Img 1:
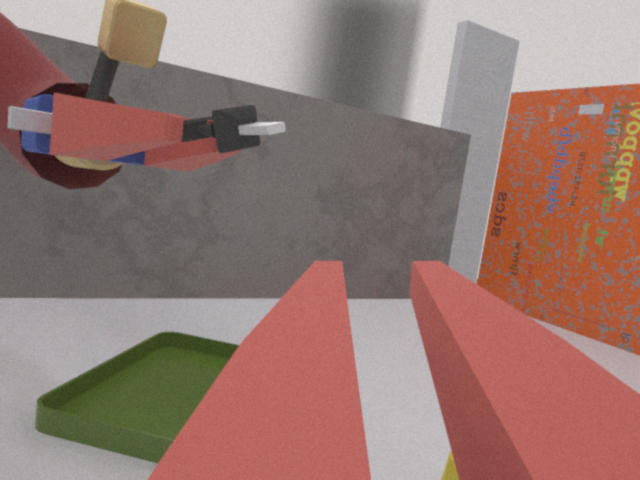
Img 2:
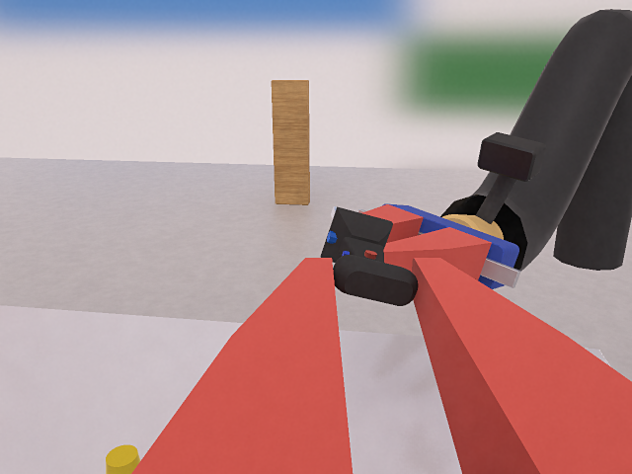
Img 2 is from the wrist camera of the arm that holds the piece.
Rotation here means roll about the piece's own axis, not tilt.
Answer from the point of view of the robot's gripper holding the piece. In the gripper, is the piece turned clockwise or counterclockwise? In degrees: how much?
clockwise, 17°
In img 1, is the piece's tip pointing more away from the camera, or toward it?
toward
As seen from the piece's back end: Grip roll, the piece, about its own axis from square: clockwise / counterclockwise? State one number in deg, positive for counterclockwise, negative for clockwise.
-17
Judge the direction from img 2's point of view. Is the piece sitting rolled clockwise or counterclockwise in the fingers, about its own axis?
clockwise
